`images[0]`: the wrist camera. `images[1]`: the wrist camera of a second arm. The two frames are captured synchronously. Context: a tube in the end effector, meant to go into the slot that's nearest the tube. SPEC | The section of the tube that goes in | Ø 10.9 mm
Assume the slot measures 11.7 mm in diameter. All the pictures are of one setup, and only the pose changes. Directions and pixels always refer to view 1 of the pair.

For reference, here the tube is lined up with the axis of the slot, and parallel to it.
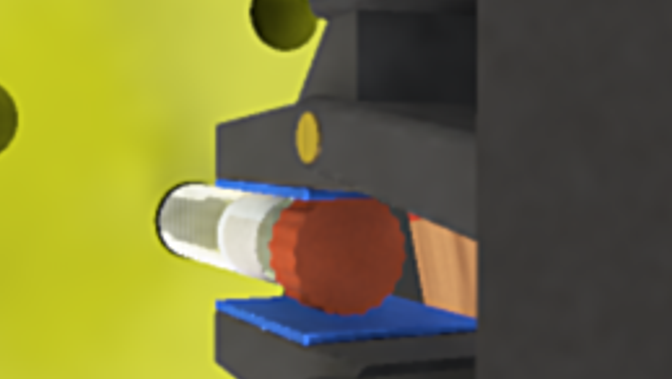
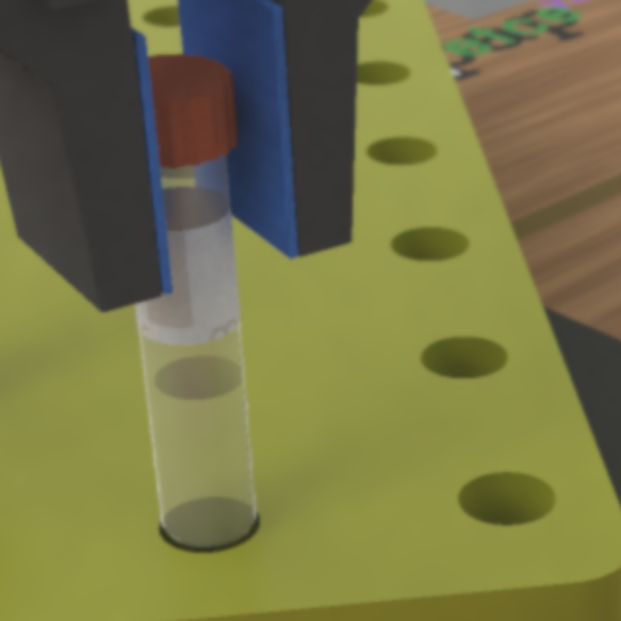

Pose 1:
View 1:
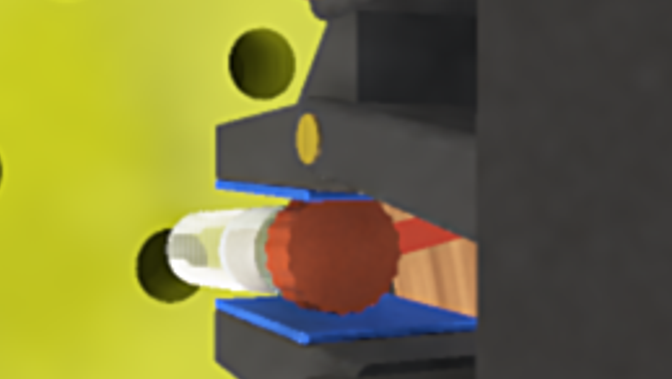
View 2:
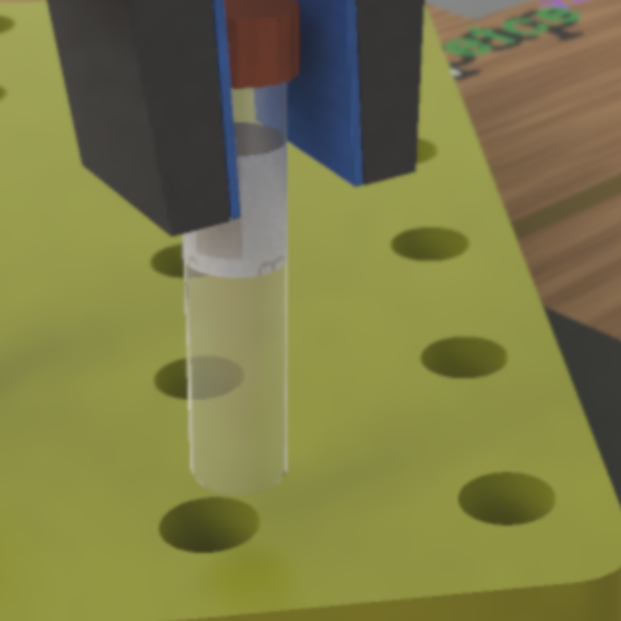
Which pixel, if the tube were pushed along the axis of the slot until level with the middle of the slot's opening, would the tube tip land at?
(186, 244)

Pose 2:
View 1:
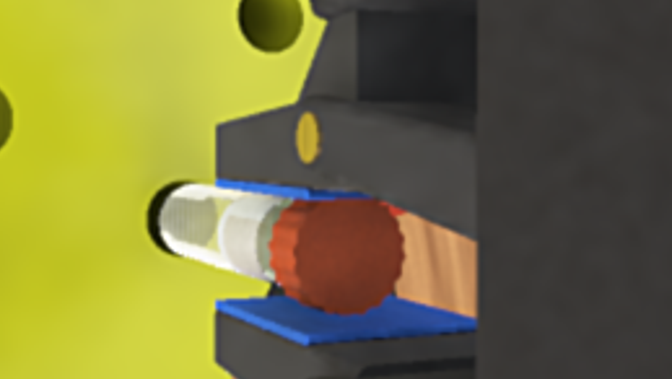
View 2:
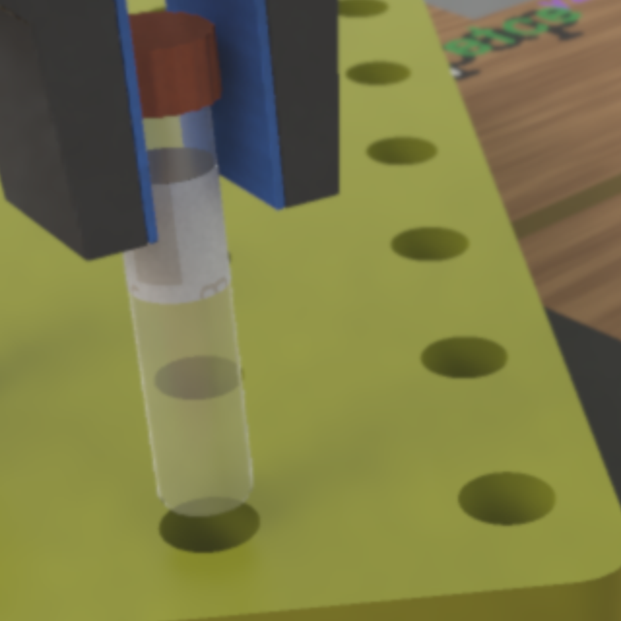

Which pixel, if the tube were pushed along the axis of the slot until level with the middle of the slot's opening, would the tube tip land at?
(182, 218)
